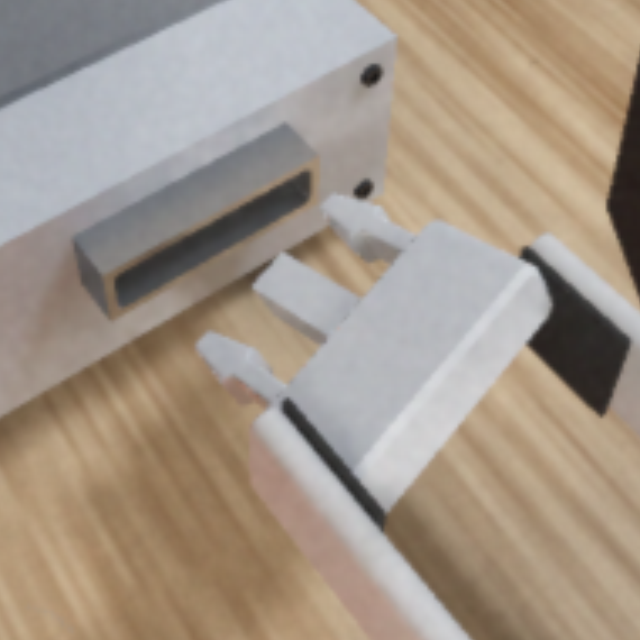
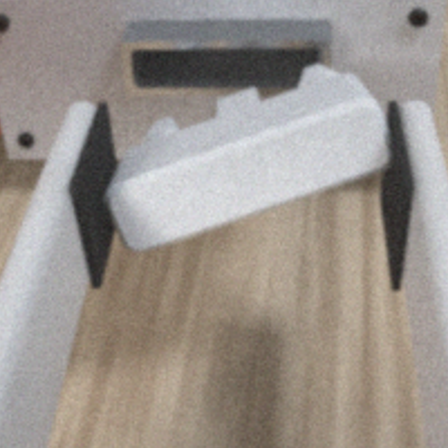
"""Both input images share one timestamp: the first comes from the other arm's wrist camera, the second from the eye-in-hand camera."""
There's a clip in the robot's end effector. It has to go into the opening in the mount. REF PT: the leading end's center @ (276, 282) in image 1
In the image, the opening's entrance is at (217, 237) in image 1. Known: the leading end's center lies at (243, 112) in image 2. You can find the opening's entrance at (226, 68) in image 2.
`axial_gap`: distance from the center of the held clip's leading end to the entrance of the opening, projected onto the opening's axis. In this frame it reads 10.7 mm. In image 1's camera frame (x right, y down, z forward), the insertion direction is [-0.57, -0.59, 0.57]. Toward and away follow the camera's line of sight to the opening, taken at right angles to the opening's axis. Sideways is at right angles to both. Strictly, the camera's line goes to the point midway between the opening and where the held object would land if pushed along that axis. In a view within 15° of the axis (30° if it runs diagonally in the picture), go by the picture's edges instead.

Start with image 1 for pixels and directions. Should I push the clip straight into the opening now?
Not yet. Tilt the clip's rear end 11° left and 17° away from the camera, pivoting on its leading end. Turn it 18° clockwise, as seen from its rear end. Move the clip 0.0022 m left and 0.0044 m toward the camera. Then guide it straight in.
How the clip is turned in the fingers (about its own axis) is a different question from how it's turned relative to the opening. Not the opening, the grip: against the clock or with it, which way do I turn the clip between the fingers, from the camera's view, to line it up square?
with
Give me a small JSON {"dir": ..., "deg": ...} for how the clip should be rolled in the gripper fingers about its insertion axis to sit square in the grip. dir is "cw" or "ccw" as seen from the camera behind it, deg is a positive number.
{"dir": "cw", "deg": 19}
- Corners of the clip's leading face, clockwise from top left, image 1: (333, 191), (354, 222), (218, 375), (193, 347)
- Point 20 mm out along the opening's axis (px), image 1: (293, 323)
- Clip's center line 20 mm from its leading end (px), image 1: (361, 336)
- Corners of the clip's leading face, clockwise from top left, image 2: (153, 122), (321, 63), (334, 102), (168, 161)
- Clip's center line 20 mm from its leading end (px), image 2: (245, 142)
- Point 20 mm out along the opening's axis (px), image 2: (218, 126)
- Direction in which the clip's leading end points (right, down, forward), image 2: [-0.08, -0.29, 0.95]
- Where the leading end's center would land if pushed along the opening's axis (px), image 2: (246, 82)
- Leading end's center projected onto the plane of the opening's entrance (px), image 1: (237, 239)
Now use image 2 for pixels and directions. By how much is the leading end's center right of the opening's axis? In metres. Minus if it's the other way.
+0.0041
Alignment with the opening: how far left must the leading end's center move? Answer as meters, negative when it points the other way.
+0.0041
